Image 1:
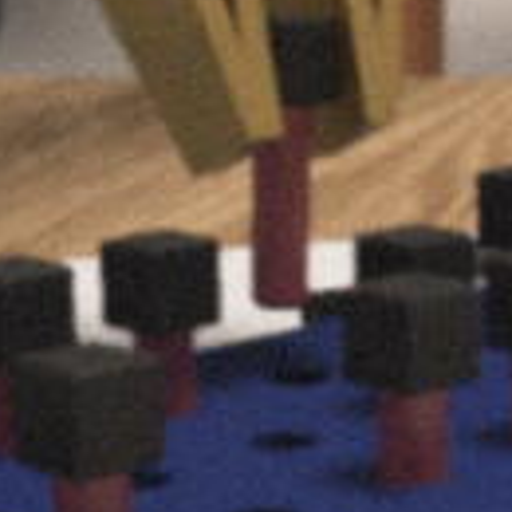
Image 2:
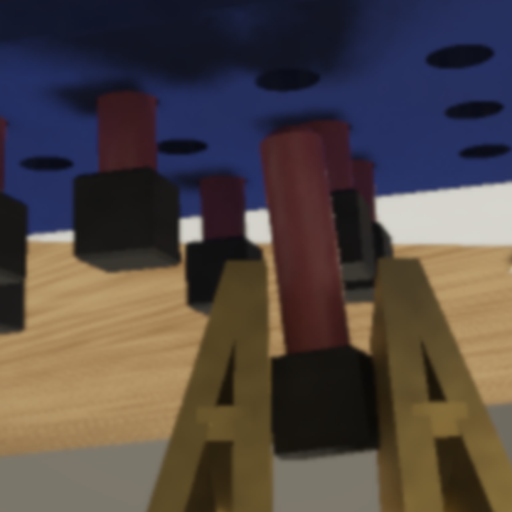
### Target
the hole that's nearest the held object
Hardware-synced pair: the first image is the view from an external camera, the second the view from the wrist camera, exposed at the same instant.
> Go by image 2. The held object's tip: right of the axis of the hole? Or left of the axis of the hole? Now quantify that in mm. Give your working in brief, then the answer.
Tip at (289, 132), hole at (287, 80)
Gap along the axis ≈ 7.0 mm
Pushed straight in, it lands at (285, 67)
Its miss has a component of 1.1 px left
Scale that way ≈ 9.54 px/mm
Offset = 1.1 / 9.54 = 0.1 mm
=> Left, 0.1 mm
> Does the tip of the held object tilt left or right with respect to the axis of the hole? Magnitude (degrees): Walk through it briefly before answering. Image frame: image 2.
Tip at (289, 132)
30 mm back along its center line: (329, 437)
If it were straight, that would be at (307, 440)
The difference has a component of 22.6 px right
At about 10.79 px/mm, that's 22.6 / 10.79 = 2.1 mm
Its rear end leans asin(2.1 / 30) = 4° that way, so its tip points left
=> Left, 4°
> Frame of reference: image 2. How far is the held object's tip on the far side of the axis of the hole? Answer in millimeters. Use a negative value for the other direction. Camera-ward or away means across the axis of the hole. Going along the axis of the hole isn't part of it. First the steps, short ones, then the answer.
Image 2: tip at (289, 132), hole at (287, 80)
Image 1: tip at (278, 308), hole at (299, 377)
Let g be the gap along the axis, d the offset away from image 2's camera, and s the offset to the right in image 2
s ≈ -0.1 mm
In image 2 it looks 5.3 mm out along the axis: 0.94 g + 0.35 d = 5.3
In image 1 it looks 7.6 mm out along the axis: 0.97 g - 0.21 d + 0.11 s = 7.6
Solving: g = 7.0 mm, d = -3.7 mm
=> -3.7
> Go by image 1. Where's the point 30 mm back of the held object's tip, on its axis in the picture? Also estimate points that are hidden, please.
(285, 30)
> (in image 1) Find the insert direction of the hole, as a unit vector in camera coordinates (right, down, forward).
[0.03, 0.98, 0.21]
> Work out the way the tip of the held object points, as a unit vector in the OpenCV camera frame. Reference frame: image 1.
[-0.03, 0.98, 0.17]
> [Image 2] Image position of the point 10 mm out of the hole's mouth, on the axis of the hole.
(292, 170)
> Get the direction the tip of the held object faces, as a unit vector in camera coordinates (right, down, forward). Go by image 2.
[-0.12, -0.94, 0.32]
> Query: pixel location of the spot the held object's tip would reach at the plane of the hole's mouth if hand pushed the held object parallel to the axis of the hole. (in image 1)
(280, 371)
